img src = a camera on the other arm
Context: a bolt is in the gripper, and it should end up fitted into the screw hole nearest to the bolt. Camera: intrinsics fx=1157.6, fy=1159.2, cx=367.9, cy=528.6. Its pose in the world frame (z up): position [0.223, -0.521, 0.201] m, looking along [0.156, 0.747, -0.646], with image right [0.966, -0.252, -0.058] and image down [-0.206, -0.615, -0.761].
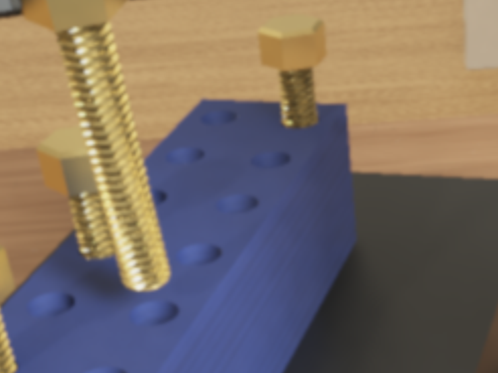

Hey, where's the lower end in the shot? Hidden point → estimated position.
(147, 278)
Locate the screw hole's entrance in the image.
(154, 313)
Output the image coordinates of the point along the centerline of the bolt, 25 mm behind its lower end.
(123, 188)
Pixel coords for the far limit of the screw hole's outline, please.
(151, 301)
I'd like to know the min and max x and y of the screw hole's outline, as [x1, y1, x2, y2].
[129, 300, 179, 326]
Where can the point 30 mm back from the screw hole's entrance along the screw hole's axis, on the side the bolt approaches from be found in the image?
(131, 200)
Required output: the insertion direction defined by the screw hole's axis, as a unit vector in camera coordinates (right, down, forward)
[0.06, 0.76, 0.65]
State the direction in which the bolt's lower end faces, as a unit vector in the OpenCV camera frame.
[0.08, 0.68, 0.73]
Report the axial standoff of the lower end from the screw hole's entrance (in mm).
9.6
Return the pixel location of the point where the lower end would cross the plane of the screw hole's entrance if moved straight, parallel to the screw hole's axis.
(154, 312)
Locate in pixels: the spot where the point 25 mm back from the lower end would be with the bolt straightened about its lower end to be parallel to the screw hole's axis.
(127, 181)
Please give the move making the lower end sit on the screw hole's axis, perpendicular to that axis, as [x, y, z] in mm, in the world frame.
[0.0, -0.2, 0.0]
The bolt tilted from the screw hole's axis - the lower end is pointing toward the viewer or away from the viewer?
away
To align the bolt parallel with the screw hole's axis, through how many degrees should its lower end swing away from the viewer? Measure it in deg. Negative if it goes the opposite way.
-6.5
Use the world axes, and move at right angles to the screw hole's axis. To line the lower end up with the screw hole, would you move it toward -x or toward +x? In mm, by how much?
0.0 mm
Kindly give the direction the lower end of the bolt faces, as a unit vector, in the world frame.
[0.05, 0.11, -0.99]
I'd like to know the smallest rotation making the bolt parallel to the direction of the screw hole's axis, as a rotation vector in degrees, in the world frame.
[-6, 3, 0]
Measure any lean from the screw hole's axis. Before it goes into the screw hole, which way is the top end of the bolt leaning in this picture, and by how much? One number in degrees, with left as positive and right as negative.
2.7°
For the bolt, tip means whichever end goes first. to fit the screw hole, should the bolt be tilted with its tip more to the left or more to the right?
left
